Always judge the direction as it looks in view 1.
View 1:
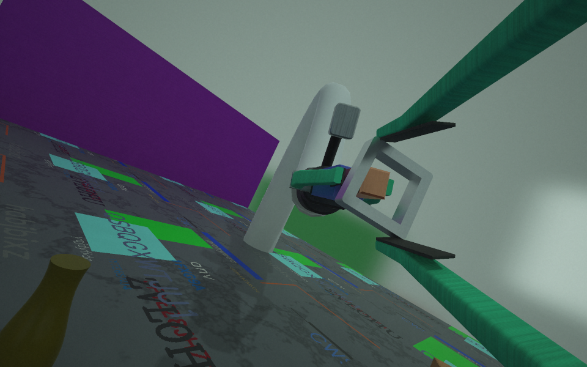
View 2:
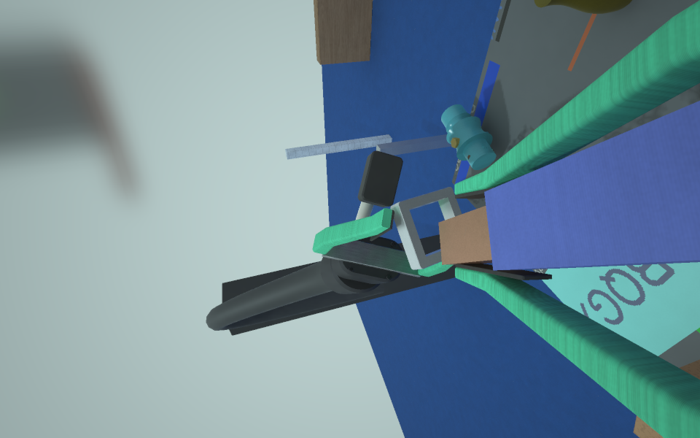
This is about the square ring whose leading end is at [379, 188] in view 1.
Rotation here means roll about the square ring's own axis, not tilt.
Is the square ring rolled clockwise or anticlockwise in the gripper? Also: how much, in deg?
Clockwise, 31°
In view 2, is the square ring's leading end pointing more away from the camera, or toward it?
Toward
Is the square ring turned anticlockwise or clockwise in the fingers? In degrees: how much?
Clockwise, 31°
